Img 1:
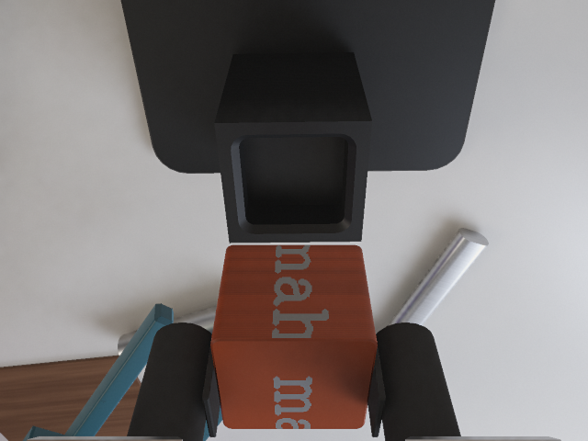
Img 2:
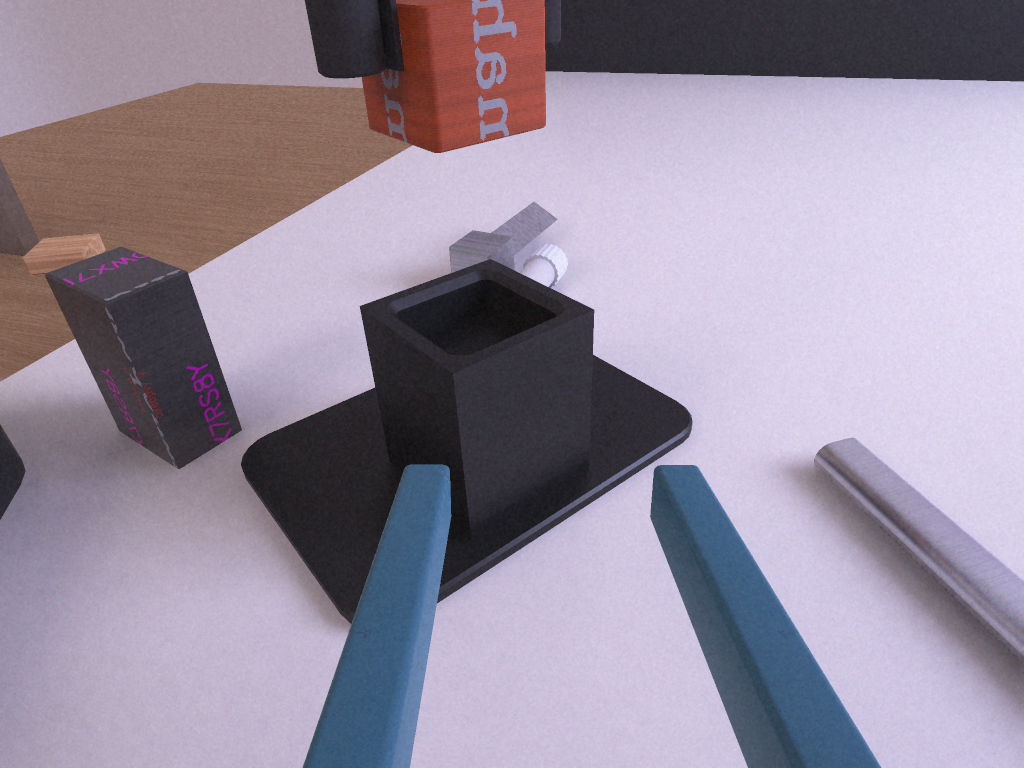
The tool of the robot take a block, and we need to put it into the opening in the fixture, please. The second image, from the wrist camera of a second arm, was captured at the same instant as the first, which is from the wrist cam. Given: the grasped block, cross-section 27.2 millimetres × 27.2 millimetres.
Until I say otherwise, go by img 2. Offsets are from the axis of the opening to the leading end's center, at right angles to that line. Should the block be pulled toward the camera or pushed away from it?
pulled

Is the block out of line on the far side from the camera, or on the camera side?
On the far side from the camera, 0.9 mm.

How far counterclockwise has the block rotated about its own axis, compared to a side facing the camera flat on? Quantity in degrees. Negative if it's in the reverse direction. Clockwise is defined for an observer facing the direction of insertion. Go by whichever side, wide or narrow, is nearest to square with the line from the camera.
+33

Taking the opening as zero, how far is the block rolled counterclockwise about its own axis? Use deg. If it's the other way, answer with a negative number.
-1
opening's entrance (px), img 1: (294, 187)
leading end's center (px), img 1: (294, 291)
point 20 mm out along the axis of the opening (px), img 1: (294, 232)
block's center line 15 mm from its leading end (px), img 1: (294, 349)
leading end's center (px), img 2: (456, 128)
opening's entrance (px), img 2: (474, 307)
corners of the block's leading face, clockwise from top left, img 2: (366, 129), (472, 106), (549, 127), (436, 154)
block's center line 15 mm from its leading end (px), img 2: (449, 47)
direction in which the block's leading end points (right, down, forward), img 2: [0.04, 0.82, 0.57]
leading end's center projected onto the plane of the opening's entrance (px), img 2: (471, 306)
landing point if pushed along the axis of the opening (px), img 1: (294, 184)

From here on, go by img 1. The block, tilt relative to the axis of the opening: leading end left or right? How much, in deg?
0°
